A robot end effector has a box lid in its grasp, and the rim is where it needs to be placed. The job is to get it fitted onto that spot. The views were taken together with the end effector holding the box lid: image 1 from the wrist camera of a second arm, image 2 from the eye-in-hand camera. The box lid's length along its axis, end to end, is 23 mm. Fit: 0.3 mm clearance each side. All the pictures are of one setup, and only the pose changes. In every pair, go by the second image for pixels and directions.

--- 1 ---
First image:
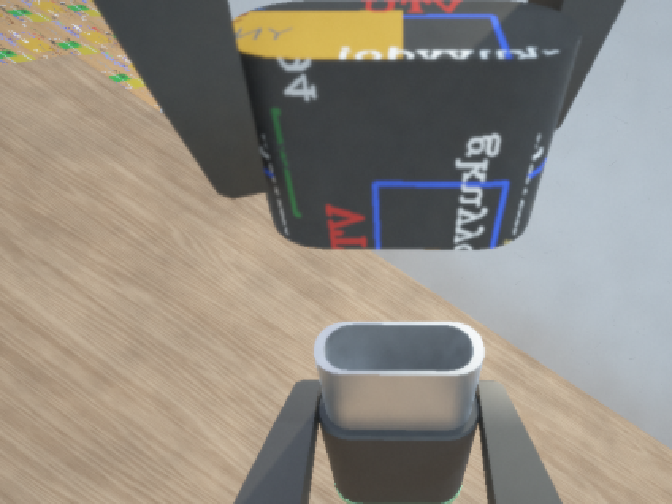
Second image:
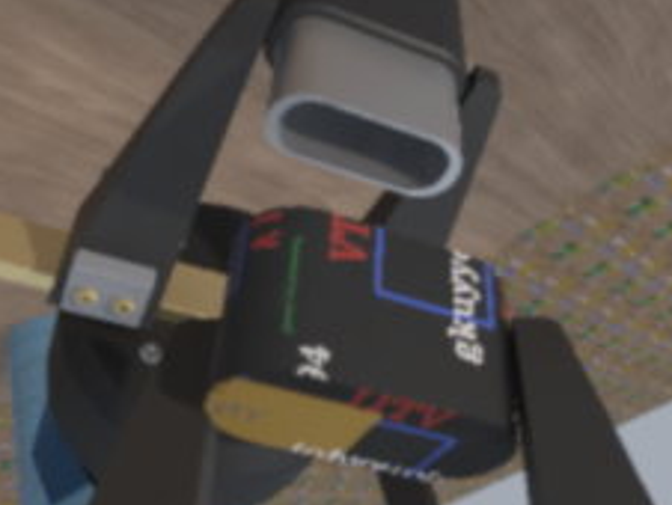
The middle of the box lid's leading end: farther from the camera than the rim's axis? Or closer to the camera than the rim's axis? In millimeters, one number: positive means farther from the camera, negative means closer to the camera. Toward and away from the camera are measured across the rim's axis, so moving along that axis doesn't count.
-2.9

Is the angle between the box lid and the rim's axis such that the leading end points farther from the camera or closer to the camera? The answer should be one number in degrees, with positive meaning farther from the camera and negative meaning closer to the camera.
-2
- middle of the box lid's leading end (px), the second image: (371, 271)
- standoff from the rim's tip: 27.6 mm

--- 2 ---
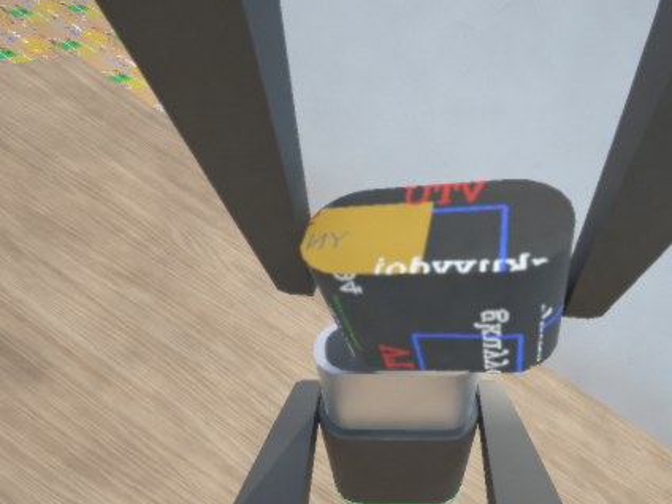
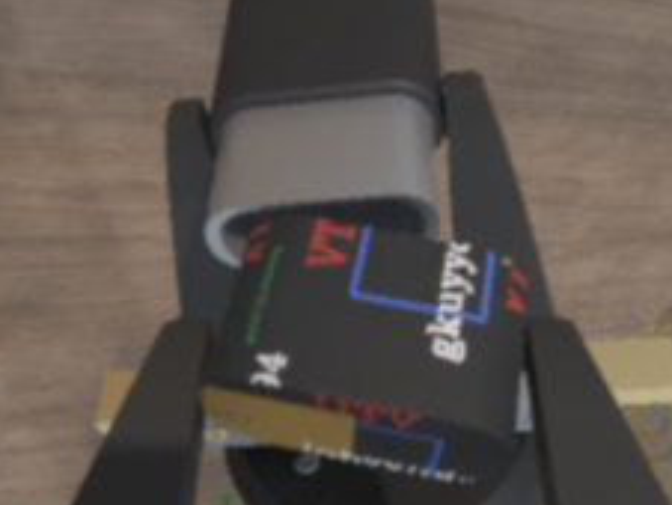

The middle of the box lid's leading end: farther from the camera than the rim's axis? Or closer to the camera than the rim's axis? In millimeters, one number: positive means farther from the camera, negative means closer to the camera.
-0.1

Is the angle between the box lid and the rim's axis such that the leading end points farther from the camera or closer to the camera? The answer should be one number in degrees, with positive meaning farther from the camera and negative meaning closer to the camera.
-6
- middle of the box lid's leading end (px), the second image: (386, 269)
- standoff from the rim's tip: 6.4 mm

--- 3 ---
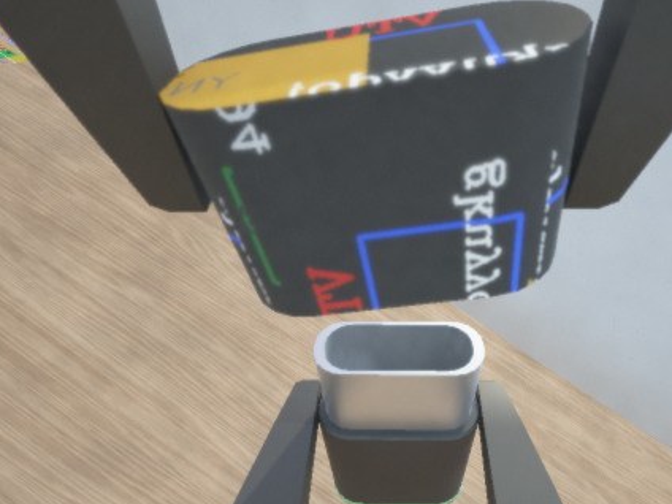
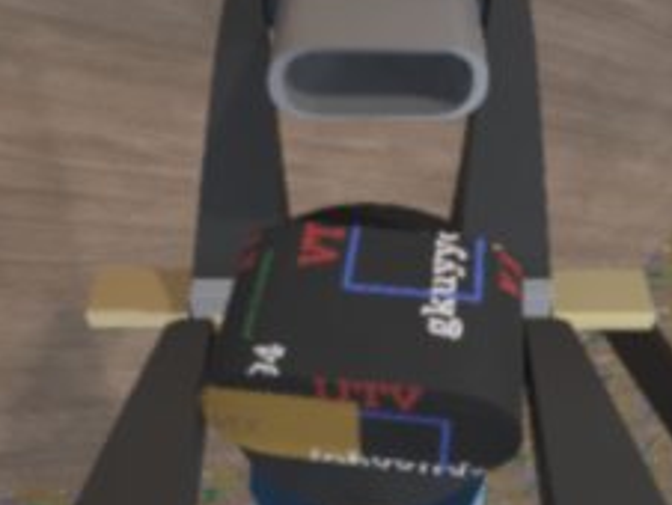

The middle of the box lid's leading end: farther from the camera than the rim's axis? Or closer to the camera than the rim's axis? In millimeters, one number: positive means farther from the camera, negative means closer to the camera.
9.6

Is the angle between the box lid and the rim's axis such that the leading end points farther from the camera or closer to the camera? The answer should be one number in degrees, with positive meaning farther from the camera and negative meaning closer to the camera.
1
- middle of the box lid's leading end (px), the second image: (380, 274)
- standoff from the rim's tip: 28.8 mm

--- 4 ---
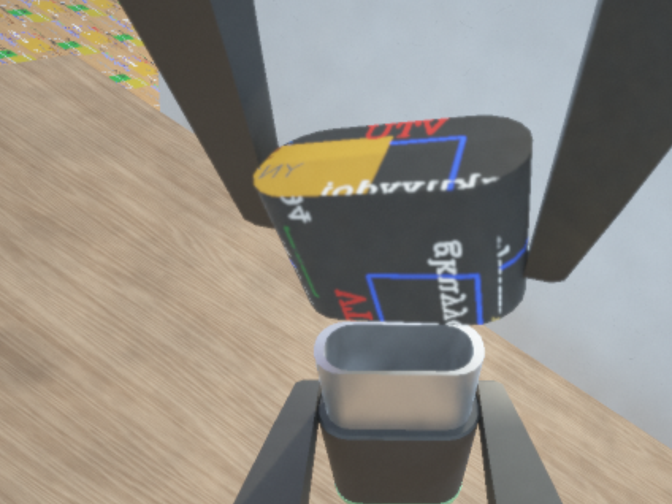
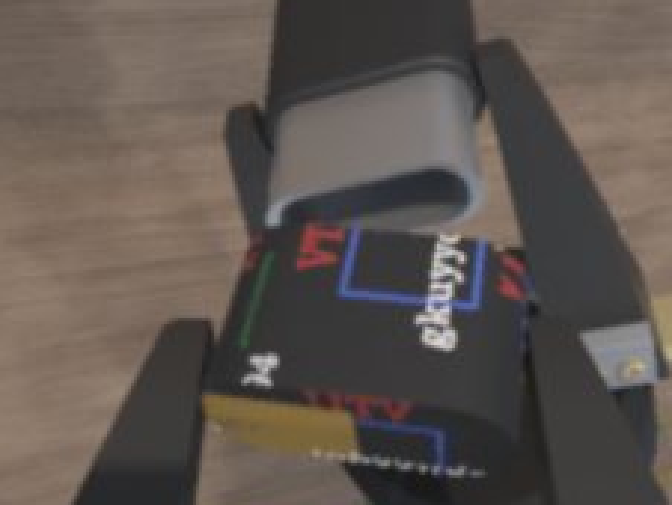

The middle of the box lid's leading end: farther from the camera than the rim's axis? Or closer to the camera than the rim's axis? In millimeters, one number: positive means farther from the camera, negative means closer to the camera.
-3.0

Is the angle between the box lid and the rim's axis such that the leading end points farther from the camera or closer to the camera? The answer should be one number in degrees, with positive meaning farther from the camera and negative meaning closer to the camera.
-3
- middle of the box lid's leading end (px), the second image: (385, 270)
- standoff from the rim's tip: 13.7 mm

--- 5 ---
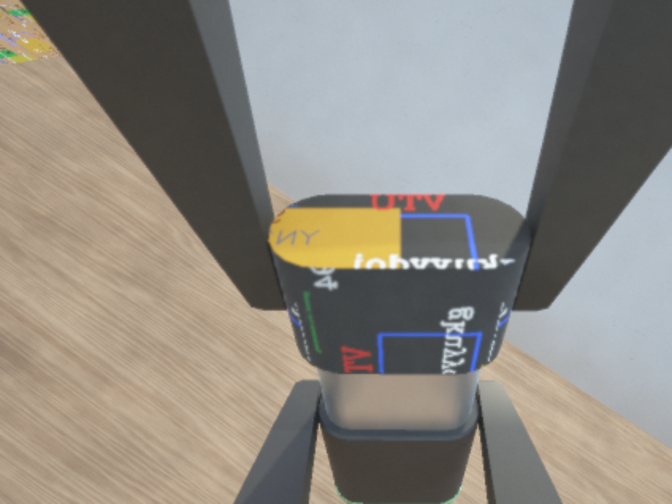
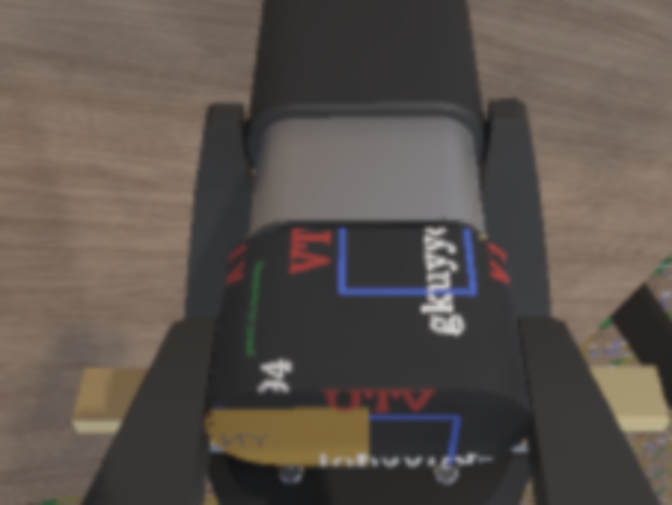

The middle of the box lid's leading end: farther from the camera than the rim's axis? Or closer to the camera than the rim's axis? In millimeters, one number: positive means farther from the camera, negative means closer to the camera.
0.0

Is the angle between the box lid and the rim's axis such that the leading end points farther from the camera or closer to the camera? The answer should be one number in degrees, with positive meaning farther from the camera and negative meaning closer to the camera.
0
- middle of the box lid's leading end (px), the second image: (366, 272)
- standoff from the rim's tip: 3.6 mm

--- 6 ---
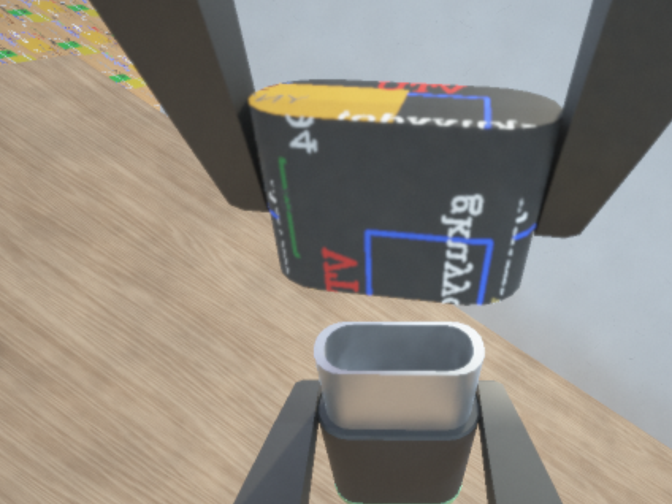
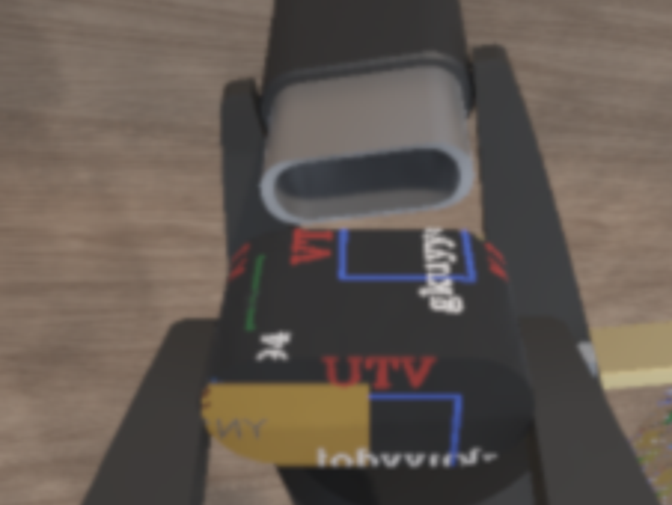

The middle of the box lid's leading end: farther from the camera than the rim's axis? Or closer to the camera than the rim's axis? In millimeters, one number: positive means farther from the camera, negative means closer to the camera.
0.0

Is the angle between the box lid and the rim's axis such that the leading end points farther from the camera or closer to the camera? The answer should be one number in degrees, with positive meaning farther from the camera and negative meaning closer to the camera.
7
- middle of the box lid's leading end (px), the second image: (366, 281)
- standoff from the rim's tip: 20.0 mm
